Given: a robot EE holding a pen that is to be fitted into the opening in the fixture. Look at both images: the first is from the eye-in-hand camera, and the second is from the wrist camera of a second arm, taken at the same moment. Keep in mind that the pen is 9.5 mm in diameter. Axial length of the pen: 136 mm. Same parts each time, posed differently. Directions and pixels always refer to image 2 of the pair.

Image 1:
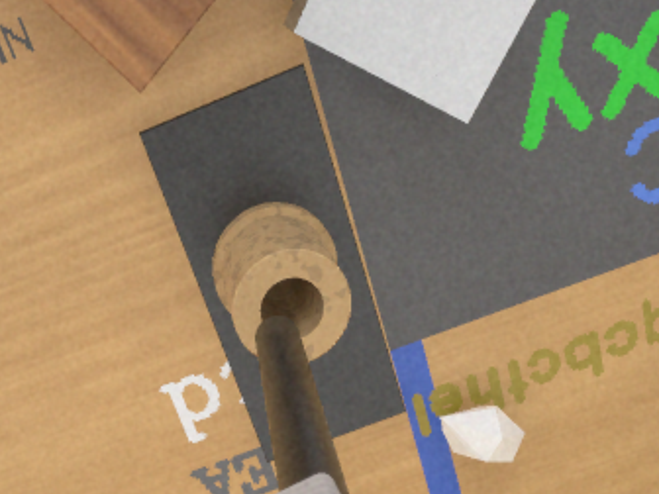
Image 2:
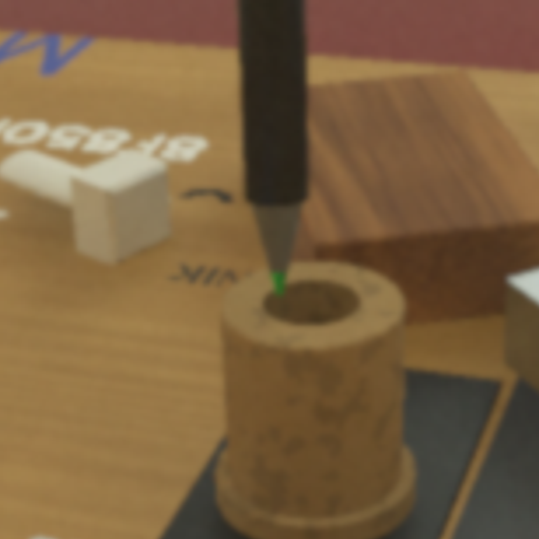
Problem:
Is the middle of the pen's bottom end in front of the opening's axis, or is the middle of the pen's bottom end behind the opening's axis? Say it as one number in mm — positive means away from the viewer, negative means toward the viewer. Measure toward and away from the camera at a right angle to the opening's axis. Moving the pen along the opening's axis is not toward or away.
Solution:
1

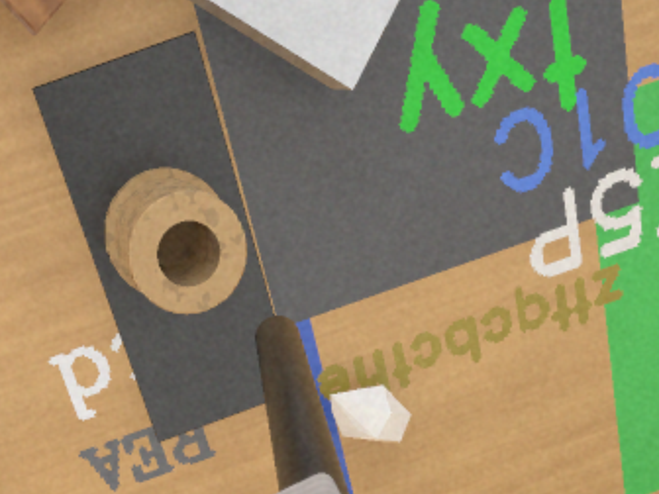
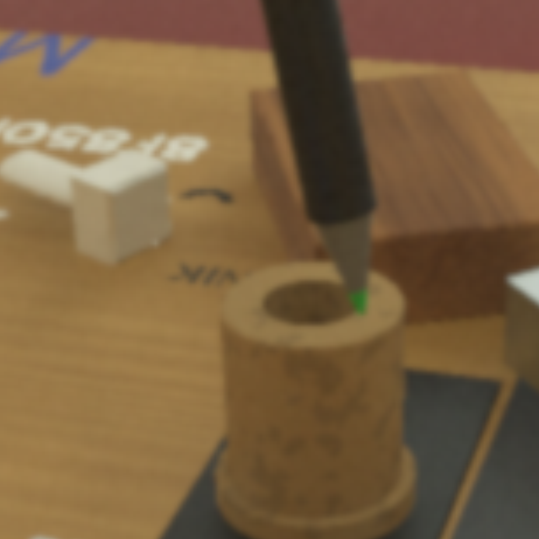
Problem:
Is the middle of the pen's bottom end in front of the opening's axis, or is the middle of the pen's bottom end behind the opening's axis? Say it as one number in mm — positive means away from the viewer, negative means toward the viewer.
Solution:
-21

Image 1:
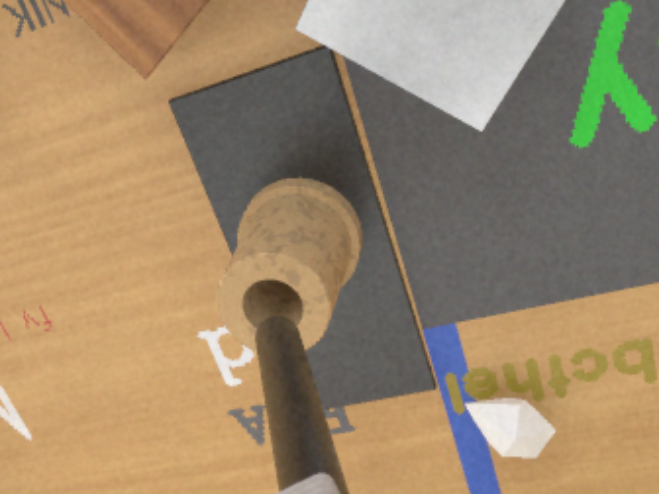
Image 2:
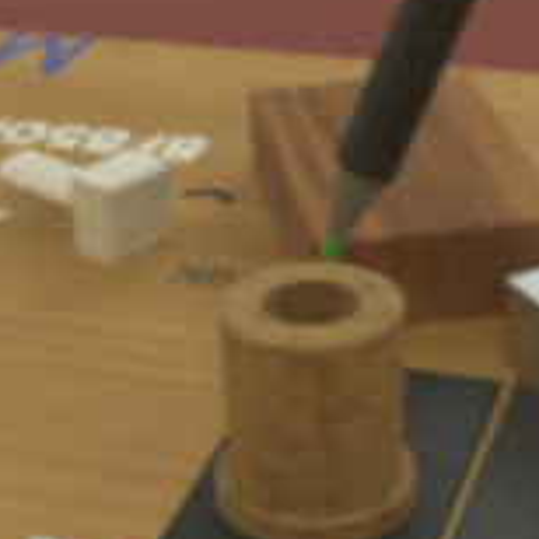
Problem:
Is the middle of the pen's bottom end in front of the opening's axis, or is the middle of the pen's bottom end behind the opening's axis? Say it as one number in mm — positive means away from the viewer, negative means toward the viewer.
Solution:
0

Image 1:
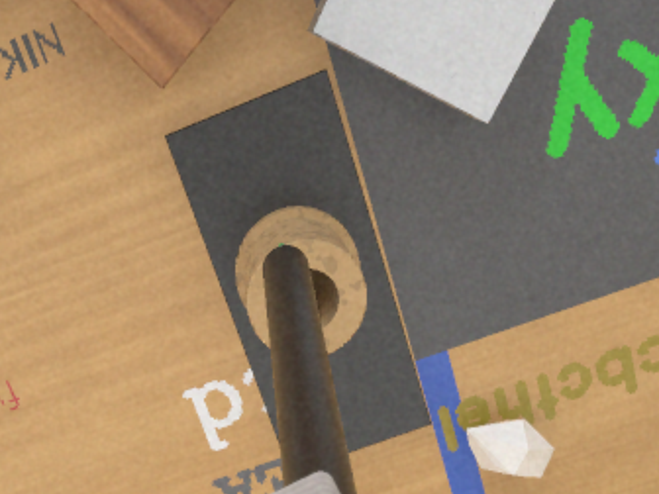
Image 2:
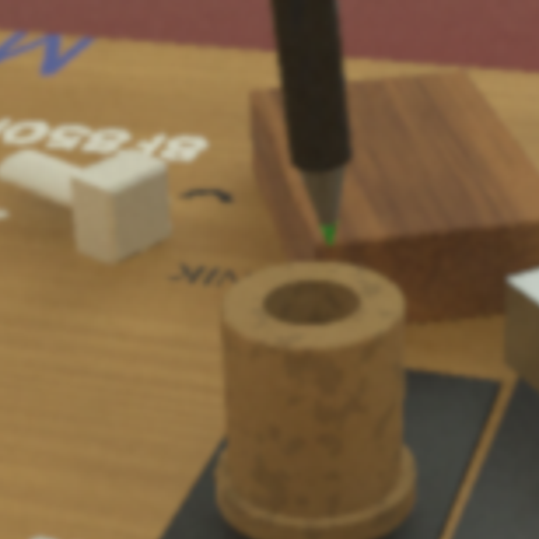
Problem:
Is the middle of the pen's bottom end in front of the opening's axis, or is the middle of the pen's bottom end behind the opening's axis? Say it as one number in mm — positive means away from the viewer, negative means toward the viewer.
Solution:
14

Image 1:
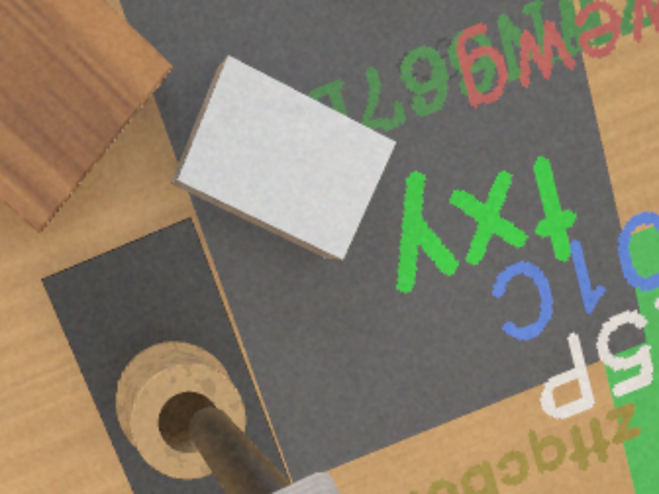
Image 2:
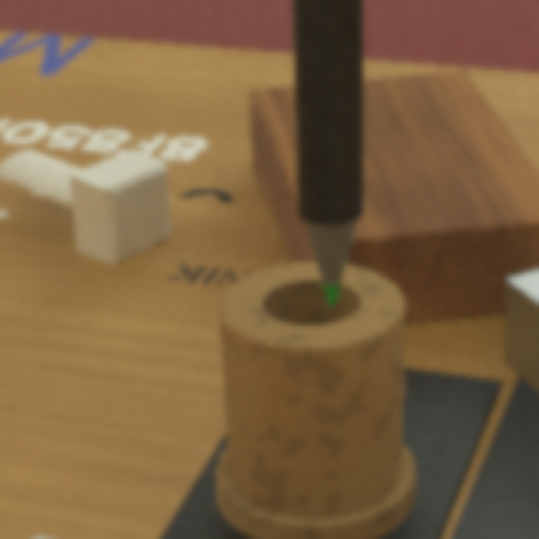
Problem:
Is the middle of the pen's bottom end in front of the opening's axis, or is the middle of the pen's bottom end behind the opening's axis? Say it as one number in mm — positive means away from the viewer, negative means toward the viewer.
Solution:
-1
